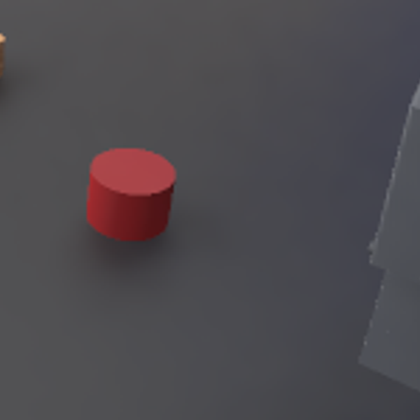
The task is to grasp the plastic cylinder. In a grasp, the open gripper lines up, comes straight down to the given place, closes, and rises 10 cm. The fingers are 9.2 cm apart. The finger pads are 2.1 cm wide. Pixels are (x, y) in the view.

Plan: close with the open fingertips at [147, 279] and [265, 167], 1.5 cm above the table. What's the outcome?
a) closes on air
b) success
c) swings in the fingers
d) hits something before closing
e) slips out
a
